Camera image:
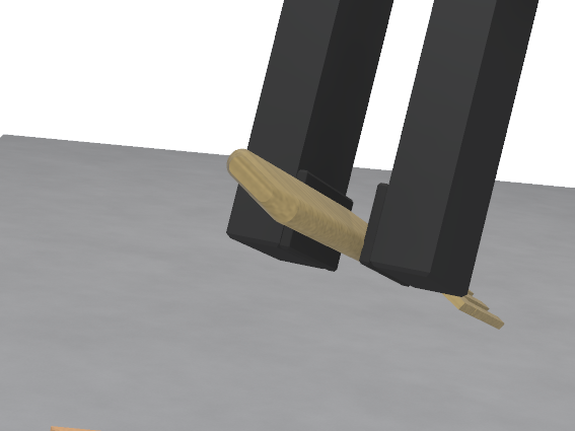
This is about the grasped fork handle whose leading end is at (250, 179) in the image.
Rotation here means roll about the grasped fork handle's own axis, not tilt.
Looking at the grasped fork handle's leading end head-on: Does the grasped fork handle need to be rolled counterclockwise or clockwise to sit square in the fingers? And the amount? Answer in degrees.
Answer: 31° counterclockwise
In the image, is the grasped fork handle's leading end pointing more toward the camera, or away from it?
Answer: Toward
